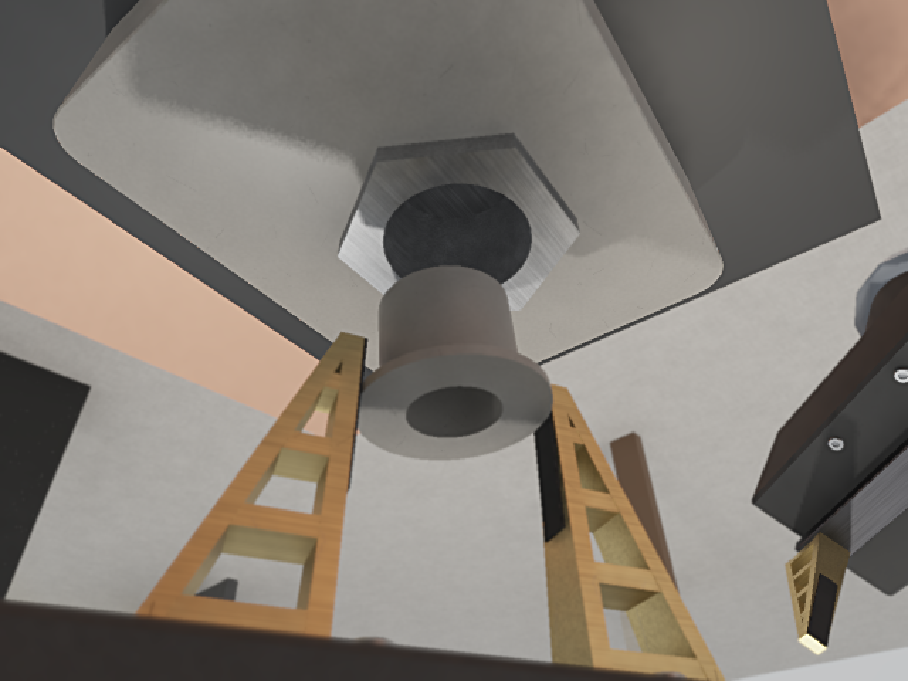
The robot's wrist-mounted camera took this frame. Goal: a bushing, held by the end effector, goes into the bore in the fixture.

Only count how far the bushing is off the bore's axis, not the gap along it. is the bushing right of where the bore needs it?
no
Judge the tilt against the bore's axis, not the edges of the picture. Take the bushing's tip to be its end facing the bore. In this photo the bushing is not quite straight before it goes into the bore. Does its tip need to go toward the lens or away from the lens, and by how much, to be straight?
Away from the lens, 2°
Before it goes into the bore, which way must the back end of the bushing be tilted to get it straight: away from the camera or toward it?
The back end must be tilted 2° toward the camera.
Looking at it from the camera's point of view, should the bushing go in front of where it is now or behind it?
front
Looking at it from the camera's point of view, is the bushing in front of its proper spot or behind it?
behind
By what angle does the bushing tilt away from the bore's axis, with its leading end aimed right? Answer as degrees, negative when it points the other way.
-3
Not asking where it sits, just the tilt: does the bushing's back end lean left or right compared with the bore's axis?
Right
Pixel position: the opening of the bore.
(457, 245)
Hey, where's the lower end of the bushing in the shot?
(443, 312)
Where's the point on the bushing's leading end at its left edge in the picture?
(378, 317)
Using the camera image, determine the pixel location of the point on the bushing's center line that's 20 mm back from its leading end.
(452, 395)
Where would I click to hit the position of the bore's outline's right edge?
(531, 242)
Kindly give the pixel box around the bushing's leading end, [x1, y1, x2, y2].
[378, 265, 508, 351]
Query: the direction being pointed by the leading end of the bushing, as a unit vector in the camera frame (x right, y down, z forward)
[-0.09, -0.79, 0.61]
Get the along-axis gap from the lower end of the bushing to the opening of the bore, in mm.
9 mm
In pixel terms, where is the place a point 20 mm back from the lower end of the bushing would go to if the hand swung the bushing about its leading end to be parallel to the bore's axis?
(445, 394)
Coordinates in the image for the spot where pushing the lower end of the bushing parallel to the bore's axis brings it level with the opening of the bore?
(443, 279)
